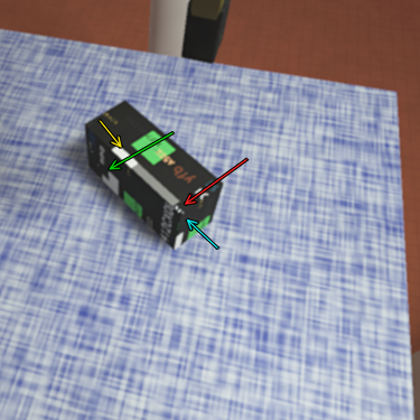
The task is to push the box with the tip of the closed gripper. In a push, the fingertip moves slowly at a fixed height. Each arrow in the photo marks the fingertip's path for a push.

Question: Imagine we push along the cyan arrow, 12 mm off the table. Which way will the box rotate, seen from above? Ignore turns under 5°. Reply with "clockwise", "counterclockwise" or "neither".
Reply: neither
